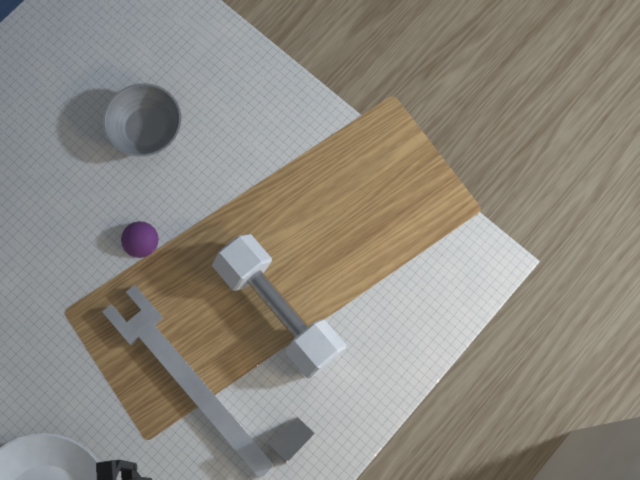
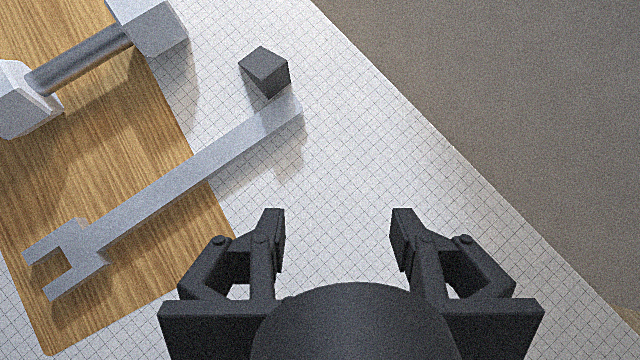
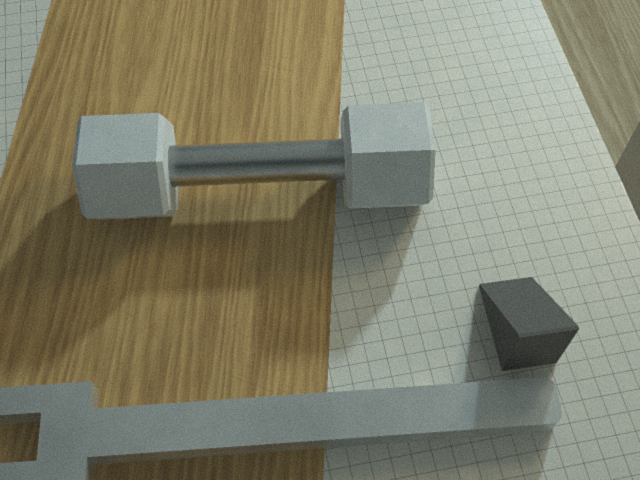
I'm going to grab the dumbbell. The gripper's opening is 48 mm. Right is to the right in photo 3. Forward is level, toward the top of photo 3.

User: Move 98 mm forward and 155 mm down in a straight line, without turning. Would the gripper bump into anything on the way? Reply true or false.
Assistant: false
